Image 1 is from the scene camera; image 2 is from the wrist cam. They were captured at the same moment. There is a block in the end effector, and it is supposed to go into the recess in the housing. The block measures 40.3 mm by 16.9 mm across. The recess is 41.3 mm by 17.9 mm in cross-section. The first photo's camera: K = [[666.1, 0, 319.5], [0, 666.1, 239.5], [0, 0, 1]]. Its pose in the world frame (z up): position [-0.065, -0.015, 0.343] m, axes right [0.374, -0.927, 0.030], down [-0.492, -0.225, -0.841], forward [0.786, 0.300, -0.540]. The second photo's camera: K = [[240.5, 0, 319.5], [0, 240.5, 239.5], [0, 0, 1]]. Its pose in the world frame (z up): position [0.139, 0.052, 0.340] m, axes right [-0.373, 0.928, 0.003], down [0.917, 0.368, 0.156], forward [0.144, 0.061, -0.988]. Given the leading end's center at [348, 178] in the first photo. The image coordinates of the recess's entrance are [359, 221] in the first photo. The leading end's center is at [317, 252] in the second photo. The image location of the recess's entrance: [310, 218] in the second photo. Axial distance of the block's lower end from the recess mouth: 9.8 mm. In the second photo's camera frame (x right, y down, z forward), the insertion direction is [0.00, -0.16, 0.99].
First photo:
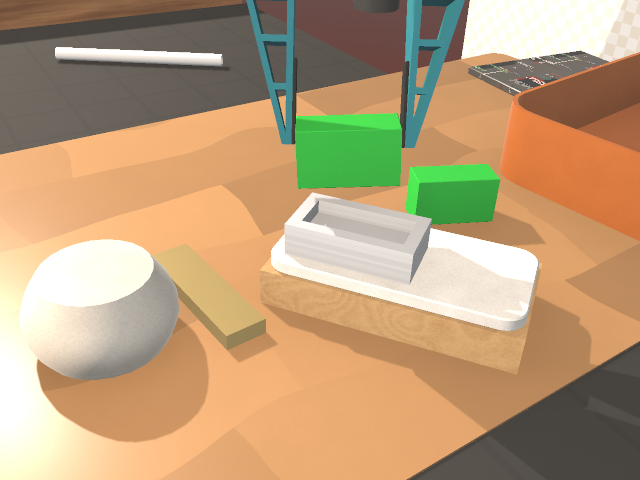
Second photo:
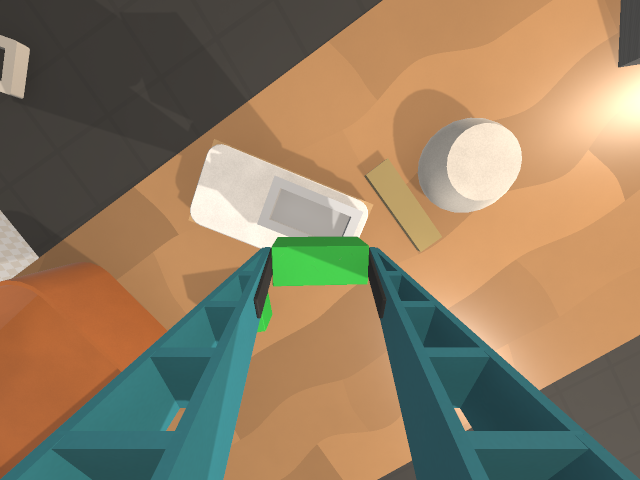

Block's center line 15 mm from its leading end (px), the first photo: [347, 143]
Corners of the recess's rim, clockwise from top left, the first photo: [318, 200], [416, 222], [403, 244], [301, 220]
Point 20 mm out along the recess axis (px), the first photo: [362, 175]
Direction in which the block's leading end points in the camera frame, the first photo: [0.03, 0.86, 0.52]
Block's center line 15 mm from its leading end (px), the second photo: [319, 260]
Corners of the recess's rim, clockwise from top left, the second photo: [280, 188], [351, 216], [338, 246], [268, 219]
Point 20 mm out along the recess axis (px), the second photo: [308, 220]
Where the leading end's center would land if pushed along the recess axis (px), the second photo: [317, 249]
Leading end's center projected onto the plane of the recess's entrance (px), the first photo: [347, 199]
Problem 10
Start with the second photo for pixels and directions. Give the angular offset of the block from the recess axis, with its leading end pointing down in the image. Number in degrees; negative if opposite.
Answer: -2
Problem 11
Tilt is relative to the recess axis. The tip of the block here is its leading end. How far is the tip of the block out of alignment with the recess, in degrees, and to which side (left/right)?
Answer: 4 degrees, left
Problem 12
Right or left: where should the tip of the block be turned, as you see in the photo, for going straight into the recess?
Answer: right
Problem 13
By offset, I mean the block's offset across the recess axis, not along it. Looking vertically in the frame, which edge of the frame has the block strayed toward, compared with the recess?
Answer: The bottom edge
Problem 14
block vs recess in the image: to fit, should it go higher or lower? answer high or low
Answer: high
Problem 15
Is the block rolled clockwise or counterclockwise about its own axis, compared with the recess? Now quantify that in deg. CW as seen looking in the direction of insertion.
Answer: 22° counterclockwise
